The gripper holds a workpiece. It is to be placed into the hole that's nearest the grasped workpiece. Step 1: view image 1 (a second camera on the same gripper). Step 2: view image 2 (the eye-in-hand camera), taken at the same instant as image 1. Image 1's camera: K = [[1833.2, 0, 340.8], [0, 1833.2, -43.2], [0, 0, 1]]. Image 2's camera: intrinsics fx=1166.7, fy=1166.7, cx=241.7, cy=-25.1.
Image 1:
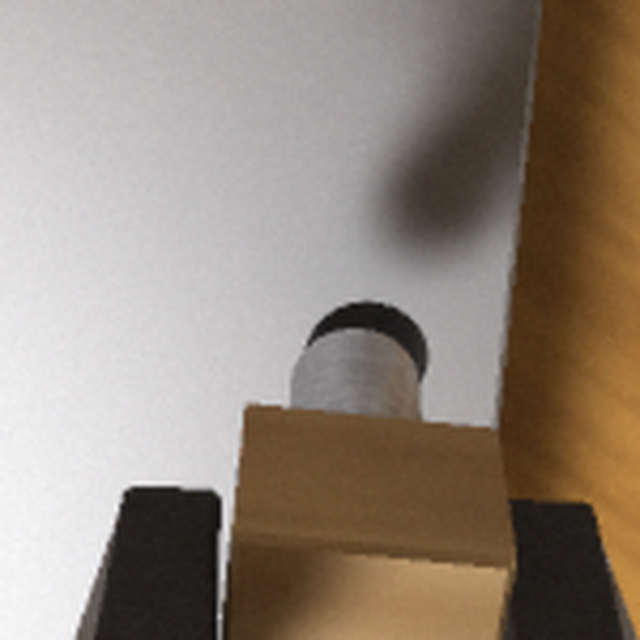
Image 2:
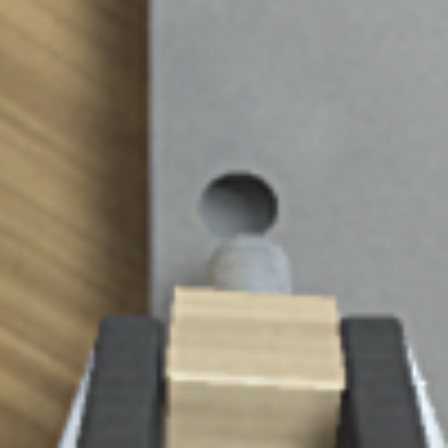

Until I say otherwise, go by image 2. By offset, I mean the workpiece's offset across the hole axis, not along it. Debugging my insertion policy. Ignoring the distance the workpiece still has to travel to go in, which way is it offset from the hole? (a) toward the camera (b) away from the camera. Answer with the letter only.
b

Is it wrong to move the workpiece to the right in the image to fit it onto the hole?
Yes

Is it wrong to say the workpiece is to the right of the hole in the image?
No
